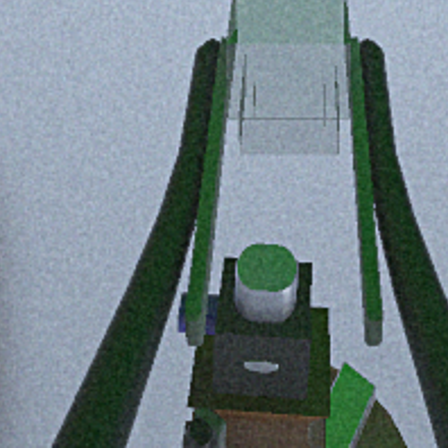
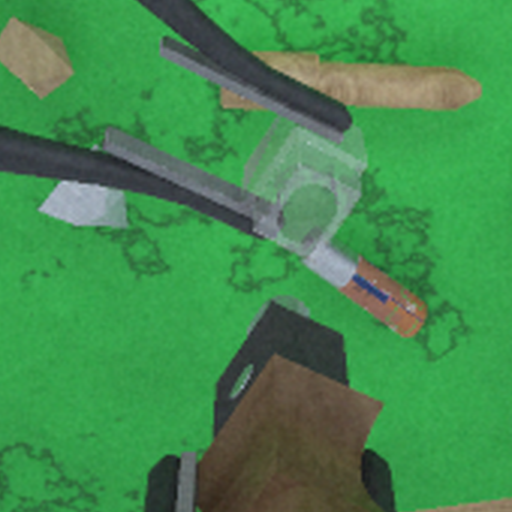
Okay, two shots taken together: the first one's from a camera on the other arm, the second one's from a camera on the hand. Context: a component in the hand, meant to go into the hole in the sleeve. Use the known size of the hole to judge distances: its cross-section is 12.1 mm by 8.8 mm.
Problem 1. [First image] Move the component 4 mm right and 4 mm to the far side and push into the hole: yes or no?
No. Swing the component's rear end 3° right, pivoting on its tip. Then make that move, and push it straight in.

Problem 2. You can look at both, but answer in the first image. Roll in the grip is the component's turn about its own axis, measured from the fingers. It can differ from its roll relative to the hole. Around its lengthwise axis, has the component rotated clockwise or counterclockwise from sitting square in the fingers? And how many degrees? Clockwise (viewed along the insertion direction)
31° clockwise
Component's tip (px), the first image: [266, 266]
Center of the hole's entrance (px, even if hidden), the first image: [290, 121]
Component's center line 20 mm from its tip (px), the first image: [262, 350]
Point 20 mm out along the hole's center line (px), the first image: [290, 215]
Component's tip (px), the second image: [278, 322]
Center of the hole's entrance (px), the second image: [307, 213]
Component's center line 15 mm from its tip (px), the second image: [280, 406]
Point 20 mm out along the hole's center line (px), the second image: [313, 288]
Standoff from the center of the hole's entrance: 26 mm
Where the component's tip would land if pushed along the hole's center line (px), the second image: [275, 220]
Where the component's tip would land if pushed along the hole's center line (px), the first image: [265, 143]
